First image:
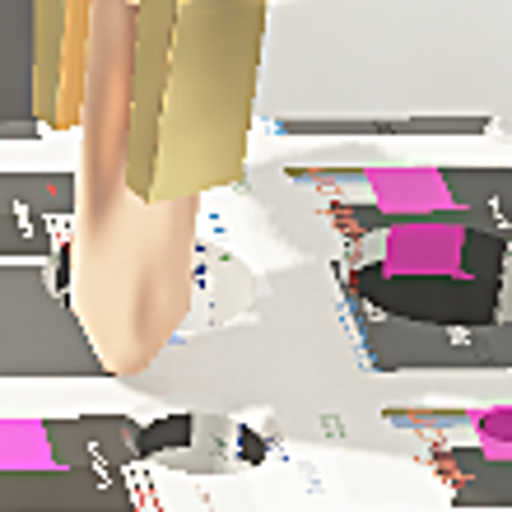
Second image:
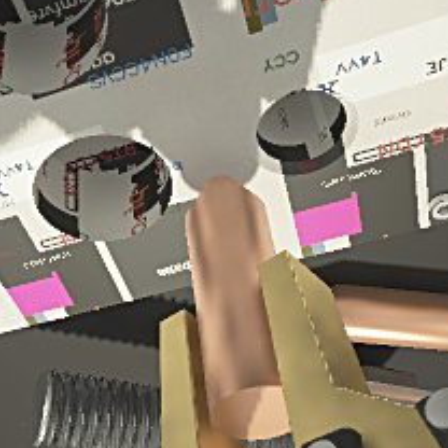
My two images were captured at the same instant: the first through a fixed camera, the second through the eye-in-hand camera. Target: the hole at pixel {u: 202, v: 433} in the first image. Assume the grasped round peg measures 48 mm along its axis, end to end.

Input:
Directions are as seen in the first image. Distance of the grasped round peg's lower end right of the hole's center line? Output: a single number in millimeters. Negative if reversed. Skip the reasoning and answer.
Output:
-9.3
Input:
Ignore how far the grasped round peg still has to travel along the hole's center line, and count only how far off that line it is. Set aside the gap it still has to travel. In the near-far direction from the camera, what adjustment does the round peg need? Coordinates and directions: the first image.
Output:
Move it nearer the camera.
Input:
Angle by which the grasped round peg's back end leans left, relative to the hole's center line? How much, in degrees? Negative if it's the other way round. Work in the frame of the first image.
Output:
0
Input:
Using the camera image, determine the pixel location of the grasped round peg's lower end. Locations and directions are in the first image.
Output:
[125, 364]
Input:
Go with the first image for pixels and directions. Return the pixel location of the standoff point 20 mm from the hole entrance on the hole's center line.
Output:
[216, 276]
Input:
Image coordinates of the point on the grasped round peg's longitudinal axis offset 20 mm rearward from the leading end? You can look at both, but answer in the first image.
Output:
[137, 208]
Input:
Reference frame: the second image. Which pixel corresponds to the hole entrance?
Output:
[302, 133]
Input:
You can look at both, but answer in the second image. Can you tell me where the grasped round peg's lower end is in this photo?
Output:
[219, 186]
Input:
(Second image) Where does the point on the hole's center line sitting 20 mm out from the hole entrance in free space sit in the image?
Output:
[326, 215]
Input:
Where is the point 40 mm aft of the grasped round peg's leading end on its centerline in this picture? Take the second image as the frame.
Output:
[251, 367]
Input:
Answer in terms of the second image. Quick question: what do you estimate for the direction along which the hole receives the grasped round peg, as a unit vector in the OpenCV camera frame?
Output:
[0.00, -0.77, 0.63]
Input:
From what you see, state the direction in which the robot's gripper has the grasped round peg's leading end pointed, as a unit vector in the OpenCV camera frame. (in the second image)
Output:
[0.00, -0.77, 0.63]
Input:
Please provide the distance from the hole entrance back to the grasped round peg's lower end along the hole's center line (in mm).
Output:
0.1 mm
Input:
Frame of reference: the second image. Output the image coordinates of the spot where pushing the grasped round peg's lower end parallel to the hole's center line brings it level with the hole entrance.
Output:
[219, 185]
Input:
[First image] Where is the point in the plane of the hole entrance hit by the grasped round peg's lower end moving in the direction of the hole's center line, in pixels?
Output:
[125, 365]
